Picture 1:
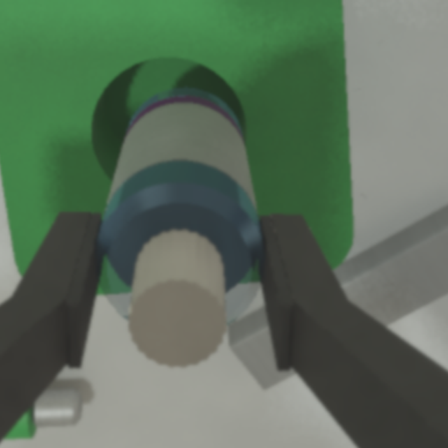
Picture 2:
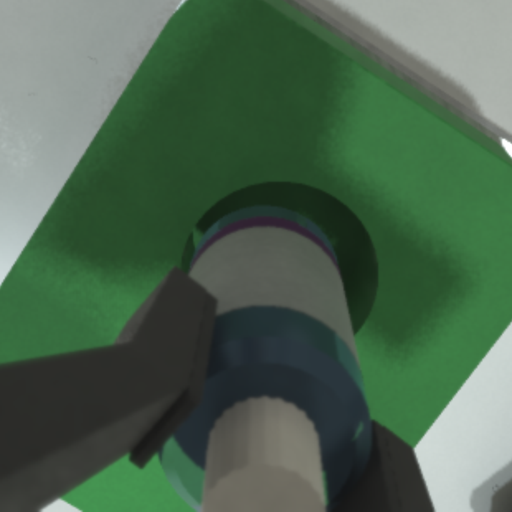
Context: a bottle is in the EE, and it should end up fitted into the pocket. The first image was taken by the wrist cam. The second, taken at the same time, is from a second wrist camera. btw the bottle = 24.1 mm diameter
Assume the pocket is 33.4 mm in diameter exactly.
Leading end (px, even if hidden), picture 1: x=184, y=140
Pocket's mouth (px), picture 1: x=168, y=133
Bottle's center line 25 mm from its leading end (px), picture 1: x=182, y=193
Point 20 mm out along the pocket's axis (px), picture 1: x=165, y=171
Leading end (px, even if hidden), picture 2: x=264, y=272
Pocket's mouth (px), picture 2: x=279, y=276
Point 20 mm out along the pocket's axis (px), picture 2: x=280, y=329
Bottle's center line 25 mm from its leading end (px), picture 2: x=264, y=343
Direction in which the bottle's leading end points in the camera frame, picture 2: [-0.01, -0.21, 0.98]
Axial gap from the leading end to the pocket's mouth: 3.6 mm
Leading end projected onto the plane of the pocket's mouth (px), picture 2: x=264, y=263
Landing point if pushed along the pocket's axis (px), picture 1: x=184, y=134
